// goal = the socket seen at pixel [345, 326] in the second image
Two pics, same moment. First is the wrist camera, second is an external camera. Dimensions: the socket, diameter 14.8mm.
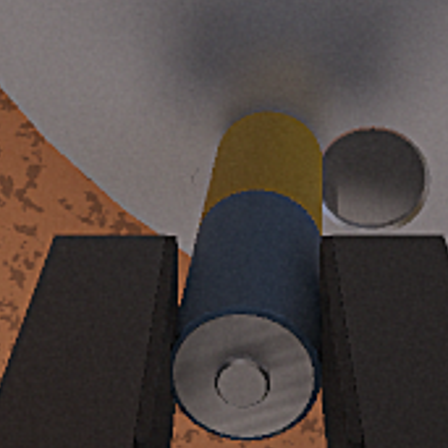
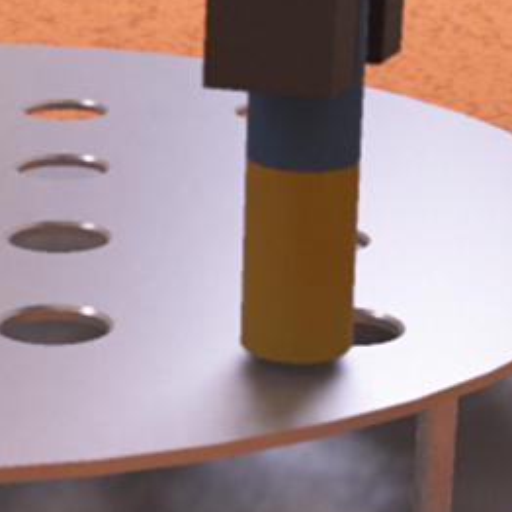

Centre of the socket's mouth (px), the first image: [371, 181]
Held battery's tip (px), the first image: [269, 160]
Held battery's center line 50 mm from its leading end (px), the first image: [243, 377]
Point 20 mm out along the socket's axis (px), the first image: [377, 251]
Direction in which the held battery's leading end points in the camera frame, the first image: [0.07, -0.29, 0.95]
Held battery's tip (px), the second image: [295, 345]
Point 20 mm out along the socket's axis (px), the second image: [352, 181]
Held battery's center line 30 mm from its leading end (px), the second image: [304, 117]
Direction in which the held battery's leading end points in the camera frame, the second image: [-0.02, 0.95, 0.31]
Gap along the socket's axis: 1.5 mm
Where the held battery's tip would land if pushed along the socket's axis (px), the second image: [295, 357]
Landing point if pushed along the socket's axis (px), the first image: [269, 155]
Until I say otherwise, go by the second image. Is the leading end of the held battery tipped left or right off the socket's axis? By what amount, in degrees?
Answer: 0 deg
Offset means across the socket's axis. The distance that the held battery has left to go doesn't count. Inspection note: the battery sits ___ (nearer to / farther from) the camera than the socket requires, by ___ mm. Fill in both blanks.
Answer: Nearer to, 12.6 mm
